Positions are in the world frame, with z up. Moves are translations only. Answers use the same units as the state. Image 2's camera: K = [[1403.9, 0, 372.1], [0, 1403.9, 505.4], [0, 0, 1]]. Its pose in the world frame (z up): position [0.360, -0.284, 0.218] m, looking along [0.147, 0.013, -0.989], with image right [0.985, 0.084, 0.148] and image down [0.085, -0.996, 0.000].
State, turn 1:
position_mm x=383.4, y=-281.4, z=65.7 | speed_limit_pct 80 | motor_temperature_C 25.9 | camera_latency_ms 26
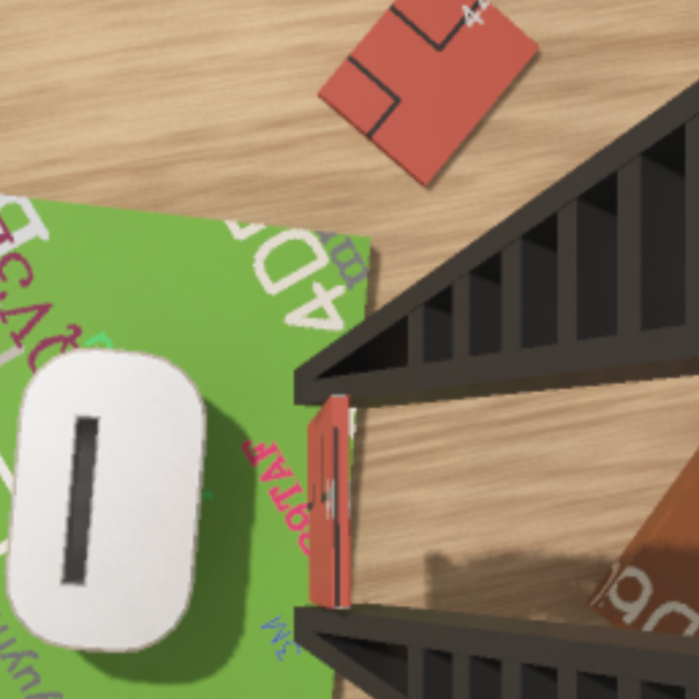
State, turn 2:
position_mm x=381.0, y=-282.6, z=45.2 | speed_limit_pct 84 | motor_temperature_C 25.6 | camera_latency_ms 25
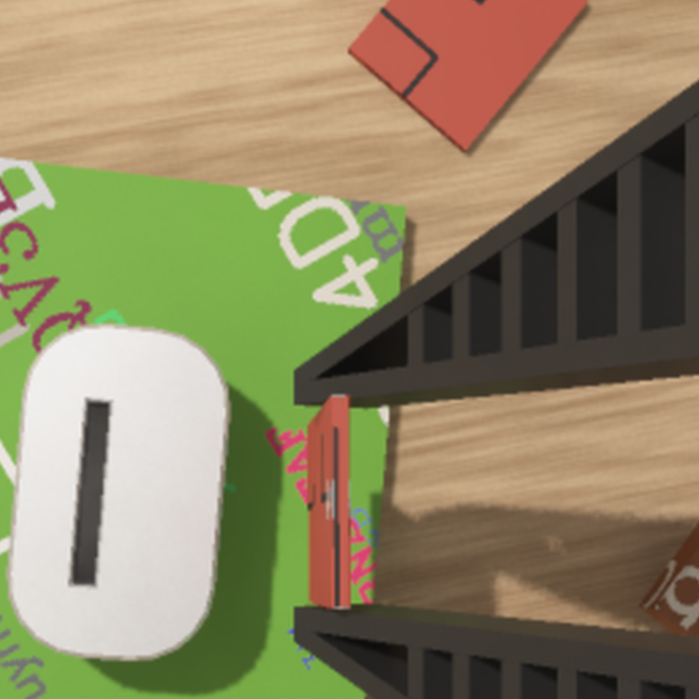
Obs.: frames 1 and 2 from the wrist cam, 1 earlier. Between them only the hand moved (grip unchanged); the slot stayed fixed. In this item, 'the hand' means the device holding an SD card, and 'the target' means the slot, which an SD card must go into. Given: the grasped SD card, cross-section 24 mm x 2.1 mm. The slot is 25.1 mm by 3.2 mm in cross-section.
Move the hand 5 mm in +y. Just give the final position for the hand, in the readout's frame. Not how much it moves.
x=381.0, y=-277.6, z=45.2
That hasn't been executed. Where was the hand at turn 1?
x=383.4, y=-281.4, z=65.7
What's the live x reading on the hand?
381.0 mm
